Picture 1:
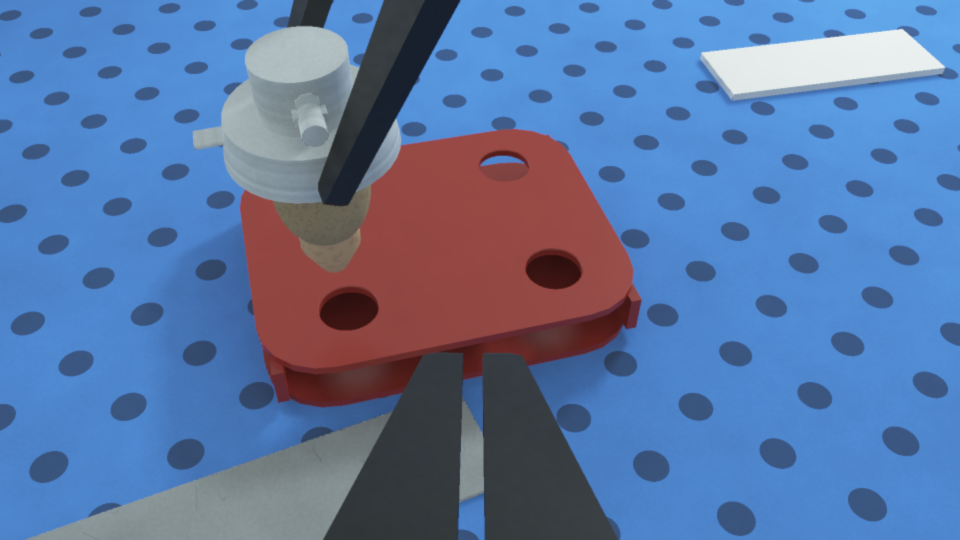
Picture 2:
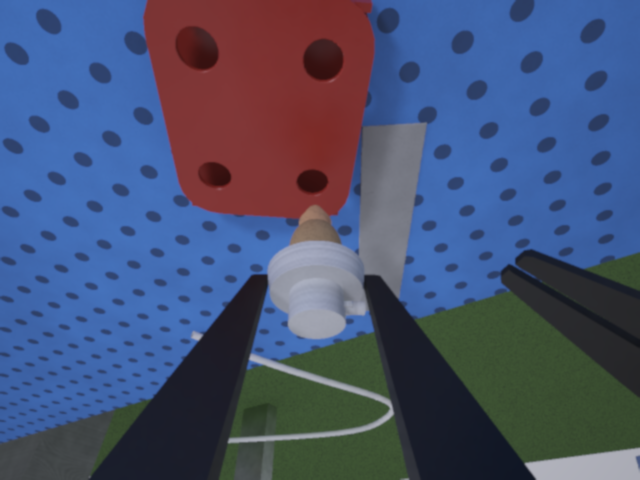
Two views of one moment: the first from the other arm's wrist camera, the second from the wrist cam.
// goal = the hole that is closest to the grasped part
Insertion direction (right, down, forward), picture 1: [-0.02, 0.71, 0.70]
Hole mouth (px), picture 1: (348, 307)
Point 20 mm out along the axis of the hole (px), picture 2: (311, 209)
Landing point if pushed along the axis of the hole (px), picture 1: (342, 313)
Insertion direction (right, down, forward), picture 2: [0.00, -0.71, 0.71]
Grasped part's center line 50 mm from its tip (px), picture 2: (316, 302)
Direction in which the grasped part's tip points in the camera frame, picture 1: [0.01, 0.69, 0.72]
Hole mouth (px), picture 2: (312, 183)
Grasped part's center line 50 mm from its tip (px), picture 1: (303, 93)

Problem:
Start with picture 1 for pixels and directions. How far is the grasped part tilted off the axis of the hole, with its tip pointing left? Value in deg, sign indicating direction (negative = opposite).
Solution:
-2

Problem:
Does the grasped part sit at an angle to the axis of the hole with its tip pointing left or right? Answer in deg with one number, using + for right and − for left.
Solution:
2
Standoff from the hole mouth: 1.8 cm

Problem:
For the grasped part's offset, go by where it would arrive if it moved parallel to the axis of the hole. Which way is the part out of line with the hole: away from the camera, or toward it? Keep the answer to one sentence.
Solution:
It is out of line toward the camera.

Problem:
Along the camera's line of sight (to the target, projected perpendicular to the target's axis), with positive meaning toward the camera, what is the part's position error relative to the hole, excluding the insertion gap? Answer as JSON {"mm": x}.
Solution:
{"mm": 2}

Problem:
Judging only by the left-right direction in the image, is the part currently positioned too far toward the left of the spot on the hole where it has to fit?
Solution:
Yes

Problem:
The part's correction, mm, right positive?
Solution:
2 mm
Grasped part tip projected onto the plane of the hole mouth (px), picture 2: (315, 186)
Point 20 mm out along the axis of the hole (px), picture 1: (341, 252)

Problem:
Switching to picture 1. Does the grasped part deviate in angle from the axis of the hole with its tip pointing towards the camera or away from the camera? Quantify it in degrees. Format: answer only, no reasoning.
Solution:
Away, 1°
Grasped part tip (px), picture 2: (315, 210)
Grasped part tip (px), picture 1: (335, 263)
